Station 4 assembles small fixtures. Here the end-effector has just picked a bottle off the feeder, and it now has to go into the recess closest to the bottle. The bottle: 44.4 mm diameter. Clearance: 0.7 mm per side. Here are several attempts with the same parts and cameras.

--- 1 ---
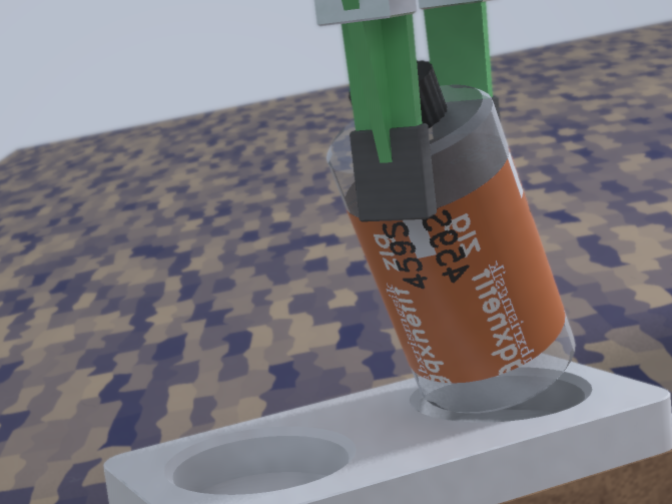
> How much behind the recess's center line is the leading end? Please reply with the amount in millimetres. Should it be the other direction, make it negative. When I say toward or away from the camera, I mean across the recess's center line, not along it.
0
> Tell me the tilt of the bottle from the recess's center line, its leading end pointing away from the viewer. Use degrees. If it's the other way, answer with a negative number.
+16
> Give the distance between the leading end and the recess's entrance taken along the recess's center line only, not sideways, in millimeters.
7

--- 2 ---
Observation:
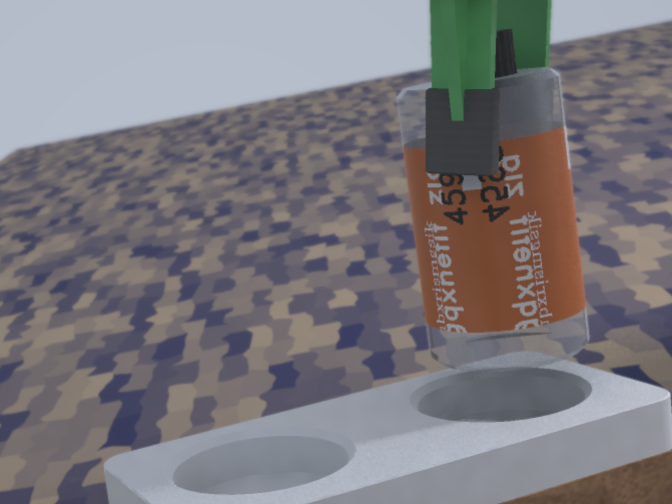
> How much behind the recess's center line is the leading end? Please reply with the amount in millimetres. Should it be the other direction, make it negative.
+10
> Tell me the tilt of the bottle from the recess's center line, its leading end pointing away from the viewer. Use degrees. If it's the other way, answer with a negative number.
-1
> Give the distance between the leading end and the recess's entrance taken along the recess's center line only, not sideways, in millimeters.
9

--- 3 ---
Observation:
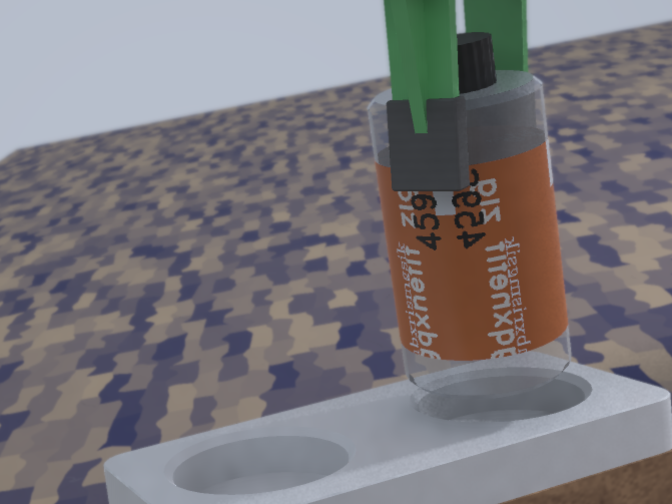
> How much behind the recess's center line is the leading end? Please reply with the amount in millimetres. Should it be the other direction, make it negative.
-9
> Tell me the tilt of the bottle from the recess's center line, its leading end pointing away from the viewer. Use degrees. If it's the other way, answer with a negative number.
+6
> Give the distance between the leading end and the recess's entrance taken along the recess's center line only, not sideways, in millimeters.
10

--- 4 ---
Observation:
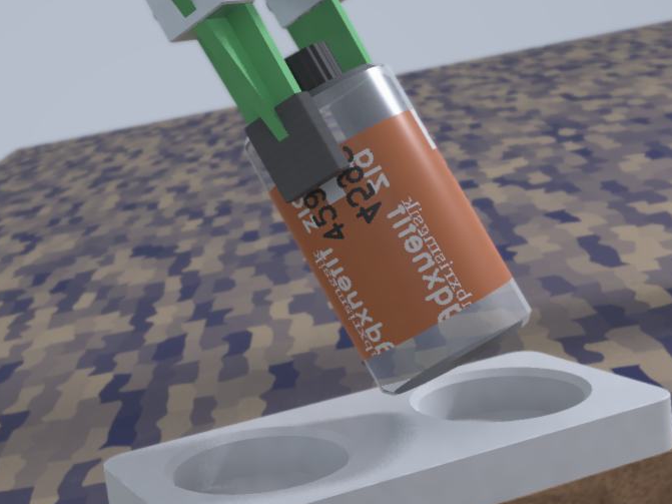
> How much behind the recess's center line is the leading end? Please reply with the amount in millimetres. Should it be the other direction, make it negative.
-22
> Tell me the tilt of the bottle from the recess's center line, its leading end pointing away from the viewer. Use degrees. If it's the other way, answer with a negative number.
-10
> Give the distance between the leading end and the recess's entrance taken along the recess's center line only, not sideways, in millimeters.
17

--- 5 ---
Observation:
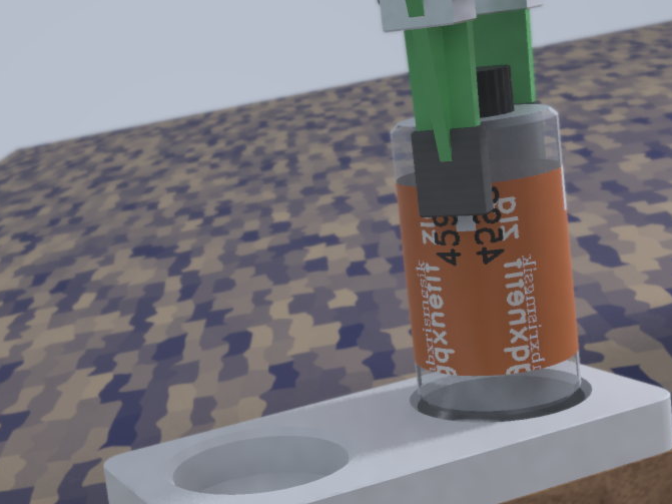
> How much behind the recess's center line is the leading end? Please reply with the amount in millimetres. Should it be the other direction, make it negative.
0
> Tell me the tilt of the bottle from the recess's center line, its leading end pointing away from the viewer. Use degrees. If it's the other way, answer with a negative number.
0
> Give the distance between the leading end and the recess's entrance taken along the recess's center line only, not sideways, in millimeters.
0

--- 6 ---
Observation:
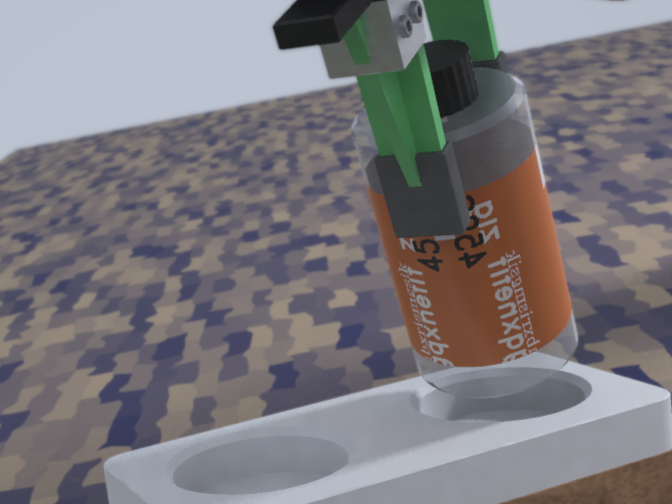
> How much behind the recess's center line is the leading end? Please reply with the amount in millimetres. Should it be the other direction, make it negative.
0
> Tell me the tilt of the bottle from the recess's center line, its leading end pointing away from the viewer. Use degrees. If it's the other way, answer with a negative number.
+18
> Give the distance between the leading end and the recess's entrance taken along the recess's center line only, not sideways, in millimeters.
11

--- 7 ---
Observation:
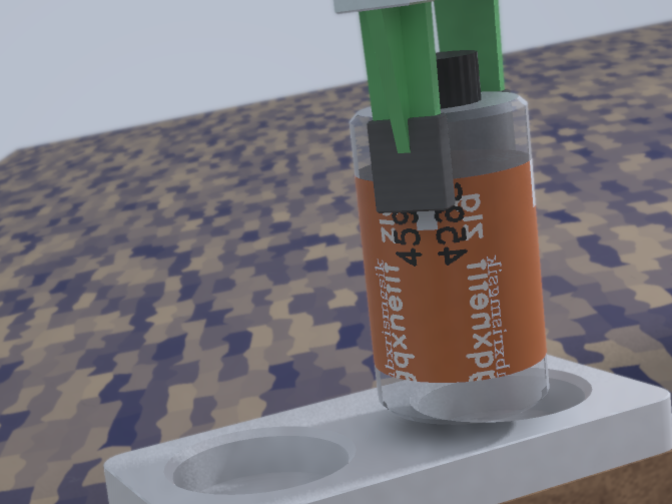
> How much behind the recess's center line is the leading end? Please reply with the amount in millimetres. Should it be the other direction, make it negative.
-21
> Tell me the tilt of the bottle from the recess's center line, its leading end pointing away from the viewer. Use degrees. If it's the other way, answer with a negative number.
+2
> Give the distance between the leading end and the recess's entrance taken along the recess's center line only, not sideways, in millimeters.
6

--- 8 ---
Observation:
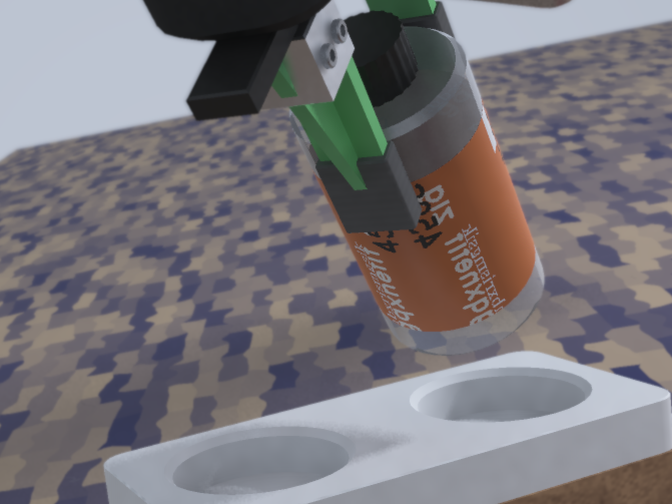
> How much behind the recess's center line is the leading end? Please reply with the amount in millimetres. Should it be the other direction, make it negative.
-3
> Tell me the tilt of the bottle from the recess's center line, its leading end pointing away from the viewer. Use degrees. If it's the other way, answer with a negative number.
+32
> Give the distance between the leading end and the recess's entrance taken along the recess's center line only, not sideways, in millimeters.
29
